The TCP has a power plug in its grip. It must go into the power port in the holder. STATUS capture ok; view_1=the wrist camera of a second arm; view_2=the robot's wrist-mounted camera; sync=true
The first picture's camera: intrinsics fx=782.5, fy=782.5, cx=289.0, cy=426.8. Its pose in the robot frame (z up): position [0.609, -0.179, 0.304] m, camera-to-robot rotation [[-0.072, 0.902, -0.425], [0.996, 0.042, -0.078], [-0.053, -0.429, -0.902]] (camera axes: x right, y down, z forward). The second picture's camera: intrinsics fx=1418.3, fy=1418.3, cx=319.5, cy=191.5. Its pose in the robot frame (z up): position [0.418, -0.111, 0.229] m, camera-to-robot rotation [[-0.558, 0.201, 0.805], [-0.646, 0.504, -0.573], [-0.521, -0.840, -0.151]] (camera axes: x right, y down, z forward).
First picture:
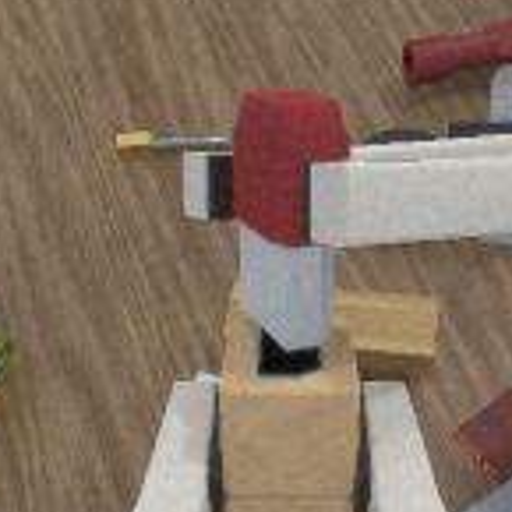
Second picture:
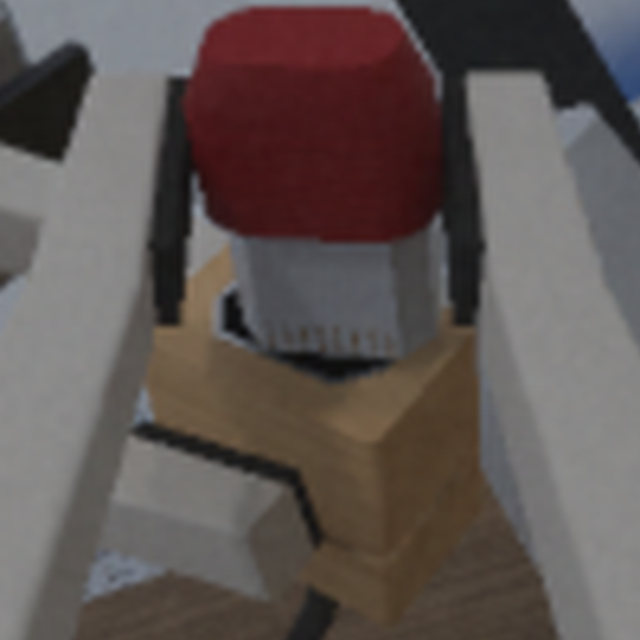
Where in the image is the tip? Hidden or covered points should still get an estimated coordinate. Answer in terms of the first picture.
[287, 324]
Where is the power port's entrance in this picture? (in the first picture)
[289, 349]
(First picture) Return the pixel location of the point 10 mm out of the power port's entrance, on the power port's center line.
[289, 290]
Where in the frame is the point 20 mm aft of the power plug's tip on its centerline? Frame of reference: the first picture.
[289, 202]
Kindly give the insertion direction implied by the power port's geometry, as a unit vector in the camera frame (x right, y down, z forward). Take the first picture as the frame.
[0.00, 0.88, 0.47]
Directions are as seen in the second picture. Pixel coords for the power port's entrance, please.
[302, 327]
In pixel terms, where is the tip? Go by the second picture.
[341, 325]
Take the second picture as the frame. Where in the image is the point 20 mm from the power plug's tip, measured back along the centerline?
[320, 170]
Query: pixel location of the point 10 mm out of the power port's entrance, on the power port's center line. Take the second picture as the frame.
[293, 255]
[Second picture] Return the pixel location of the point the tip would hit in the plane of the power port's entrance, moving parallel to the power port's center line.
[343, 342]
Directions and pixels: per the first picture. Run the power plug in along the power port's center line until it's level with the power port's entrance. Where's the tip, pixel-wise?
[287, 338]
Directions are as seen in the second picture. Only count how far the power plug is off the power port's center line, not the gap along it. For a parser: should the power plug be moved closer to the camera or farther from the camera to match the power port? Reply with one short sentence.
It should be moved farther from the camera.
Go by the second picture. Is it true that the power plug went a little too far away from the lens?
No
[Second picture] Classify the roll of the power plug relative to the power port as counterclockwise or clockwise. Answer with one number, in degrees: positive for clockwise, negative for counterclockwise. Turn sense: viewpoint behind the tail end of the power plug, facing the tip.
-23
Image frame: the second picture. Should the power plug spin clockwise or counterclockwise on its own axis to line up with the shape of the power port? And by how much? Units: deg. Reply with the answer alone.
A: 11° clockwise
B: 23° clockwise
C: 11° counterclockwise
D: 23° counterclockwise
B
